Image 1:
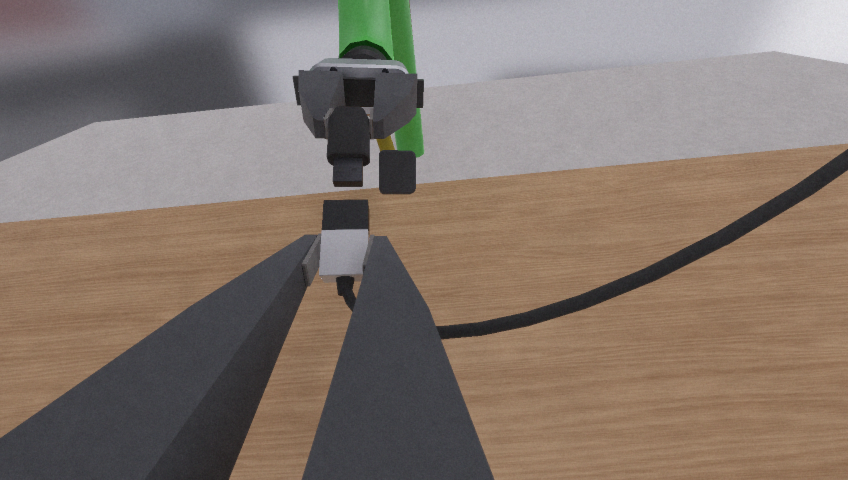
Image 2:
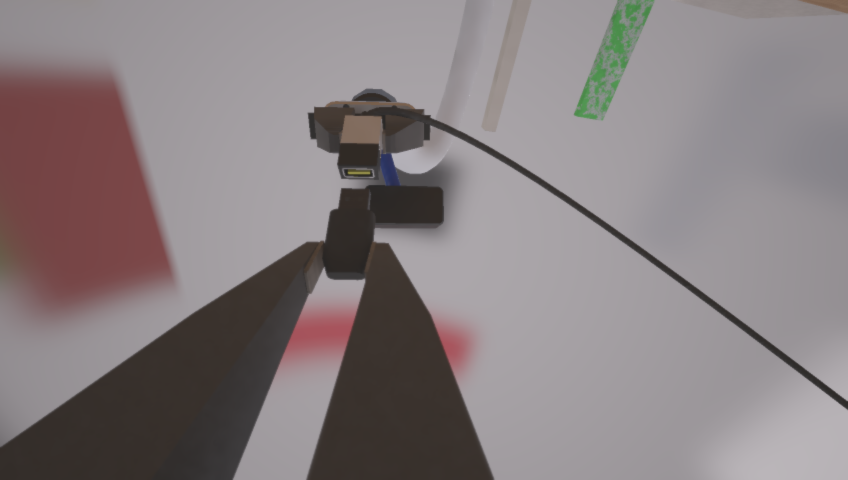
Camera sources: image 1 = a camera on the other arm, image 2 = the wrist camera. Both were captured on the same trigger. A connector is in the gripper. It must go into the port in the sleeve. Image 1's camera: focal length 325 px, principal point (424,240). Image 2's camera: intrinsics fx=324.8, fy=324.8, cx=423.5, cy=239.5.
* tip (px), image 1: (347,184)
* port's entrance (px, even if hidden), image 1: (347,205)
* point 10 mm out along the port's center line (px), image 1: (348,184)
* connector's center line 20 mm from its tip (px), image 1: (349,145)
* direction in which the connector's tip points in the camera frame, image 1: [0.07, 0.92, -0.38]
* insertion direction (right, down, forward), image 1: [0.07, 0.92, -0.39]
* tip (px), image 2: (356,191)
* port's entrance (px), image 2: (358,173)
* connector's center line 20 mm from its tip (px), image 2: (351,232)
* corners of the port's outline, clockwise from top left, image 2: (343,168), (372,169), (373,177), (345,176)
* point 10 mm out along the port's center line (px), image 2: (356,191)
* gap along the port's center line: 10.0 mm
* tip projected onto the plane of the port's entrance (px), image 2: (358,172)
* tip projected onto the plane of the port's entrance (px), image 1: (347,205)
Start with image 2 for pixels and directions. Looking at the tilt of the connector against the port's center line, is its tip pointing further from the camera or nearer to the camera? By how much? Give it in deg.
0°
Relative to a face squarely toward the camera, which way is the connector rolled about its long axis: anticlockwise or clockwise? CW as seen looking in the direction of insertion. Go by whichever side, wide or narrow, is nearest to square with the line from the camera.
anticlockwise
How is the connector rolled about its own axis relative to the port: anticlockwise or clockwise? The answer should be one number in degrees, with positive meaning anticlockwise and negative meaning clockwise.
0
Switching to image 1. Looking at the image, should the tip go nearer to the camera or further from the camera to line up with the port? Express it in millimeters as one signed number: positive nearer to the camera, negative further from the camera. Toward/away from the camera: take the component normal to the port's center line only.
0.1
